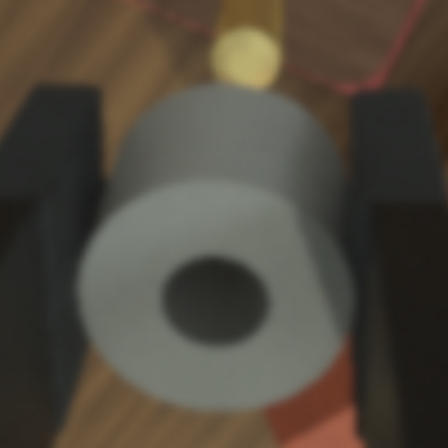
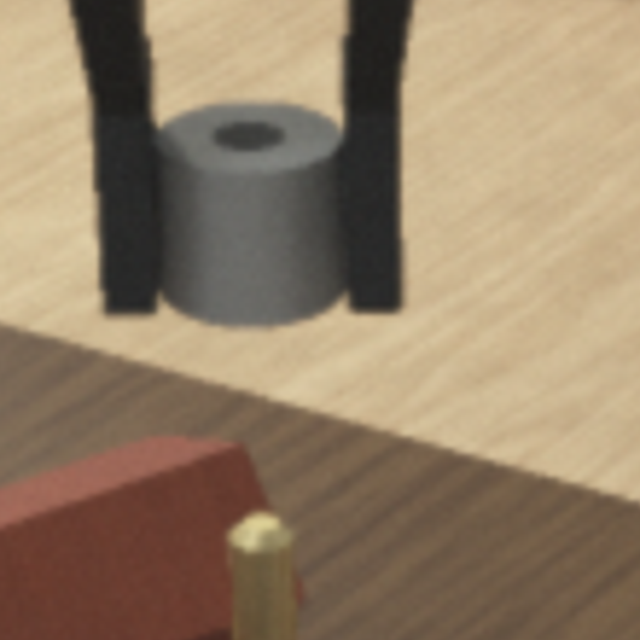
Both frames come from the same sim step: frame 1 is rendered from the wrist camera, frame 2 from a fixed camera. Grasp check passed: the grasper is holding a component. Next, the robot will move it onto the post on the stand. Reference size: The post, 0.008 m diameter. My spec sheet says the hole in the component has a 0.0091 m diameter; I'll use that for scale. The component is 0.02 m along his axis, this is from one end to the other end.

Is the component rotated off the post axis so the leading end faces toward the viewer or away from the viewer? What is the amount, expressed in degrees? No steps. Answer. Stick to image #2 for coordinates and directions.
0.0°
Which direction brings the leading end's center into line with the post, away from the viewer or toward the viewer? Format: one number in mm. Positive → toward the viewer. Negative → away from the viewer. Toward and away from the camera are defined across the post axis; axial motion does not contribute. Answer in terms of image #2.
0
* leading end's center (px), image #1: x=229, y=190
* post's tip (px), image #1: x=244, y=66
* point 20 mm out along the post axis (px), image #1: x=235, y=138
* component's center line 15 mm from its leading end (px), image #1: x=219, y=271
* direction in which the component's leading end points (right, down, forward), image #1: [0.01, -0.29, 0.96]
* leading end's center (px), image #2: x=253, y=291
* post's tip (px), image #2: x=261, y=523
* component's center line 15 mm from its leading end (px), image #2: x=249, y=176
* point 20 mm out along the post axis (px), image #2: x=256, y=378
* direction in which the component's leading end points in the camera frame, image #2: [-0.01, 0.83, 0.55]
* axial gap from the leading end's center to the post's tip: 32 mm
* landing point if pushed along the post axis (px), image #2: x=261, y=523
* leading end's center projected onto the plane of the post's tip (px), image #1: x=244, y=66
